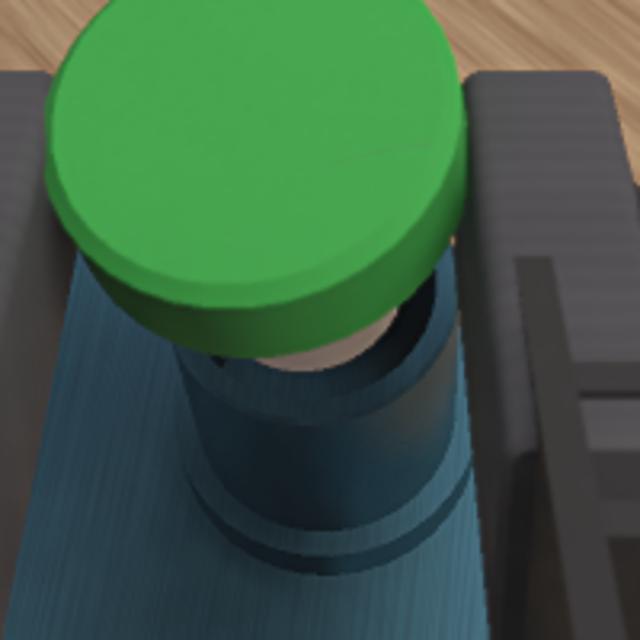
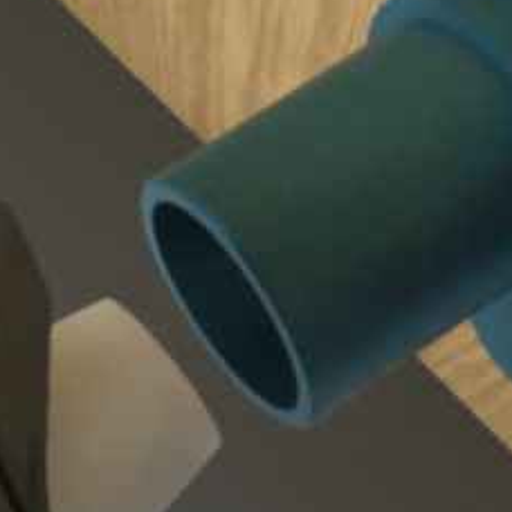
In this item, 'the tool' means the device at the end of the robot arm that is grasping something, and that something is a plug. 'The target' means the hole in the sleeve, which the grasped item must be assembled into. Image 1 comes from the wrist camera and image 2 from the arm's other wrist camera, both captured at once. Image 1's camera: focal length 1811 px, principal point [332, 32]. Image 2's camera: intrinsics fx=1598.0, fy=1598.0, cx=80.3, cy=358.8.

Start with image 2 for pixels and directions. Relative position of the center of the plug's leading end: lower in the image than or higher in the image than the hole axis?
Lower
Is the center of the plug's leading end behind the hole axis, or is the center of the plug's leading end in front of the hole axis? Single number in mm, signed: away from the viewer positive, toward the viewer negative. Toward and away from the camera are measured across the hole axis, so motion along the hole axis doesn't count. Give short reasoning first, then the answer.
Image 2: leading end at [161, 373], hole at [222, 307]
Image 1: leading end at [307, 279], hole at [310, 281]
Let g be the gap along the axis, d the offset away from image 2's camera, and s the offset downward in image 2
s ≈ 1.6 mm
In image 2 it looks 6.5 mm out along the axis: 0.96 g + 0.27 d = 6.5
In image 1 it looks 0.2 mm out along the axis: 0.43 g + 0.82 d - 0.38 s = 0.2
Solving: g = 7.6 mm, d = -3.0 mm
Answer: -3.0
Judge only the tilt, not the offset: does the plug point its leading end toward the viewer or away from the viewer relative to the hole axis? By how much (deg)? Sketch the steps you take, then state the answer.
If it were straight, the plug would be seen about 77° from end-on
It's seen about 80° from end-on
Its rear end leans 80 - 77 = 3° away from the viewer, so its leading end points toward the viewer
Answer: 3° toward
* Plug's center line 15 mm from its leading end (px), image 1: [272, 178]
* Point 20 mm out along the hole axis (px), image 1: [294, 150]
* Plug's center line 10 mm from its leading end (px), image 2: [54, 456]
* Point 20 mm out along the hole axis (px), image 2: [4, 449]
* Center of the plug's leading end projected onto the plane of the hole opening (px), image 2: [244, 318]
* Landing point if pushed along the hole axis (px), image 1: [313, 323]
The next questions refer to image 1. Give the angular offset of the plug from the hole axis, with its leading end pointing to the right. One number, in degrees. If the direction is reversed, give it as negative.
+6
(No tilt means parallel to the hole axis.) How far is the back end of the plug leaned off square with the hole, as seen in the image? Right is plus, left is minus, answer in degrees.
-6°
